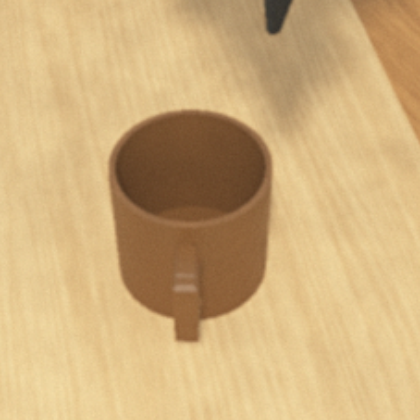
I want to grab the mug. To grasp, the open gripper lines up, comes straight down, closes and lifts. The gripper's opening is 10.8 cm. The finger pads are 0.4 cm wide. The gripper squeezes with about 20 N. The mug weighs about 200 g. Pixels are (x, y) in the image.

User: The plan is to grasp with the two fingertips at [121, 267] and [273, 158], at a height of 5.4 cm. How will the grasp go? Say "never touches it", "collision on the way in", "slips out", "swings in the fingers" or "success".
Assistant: success
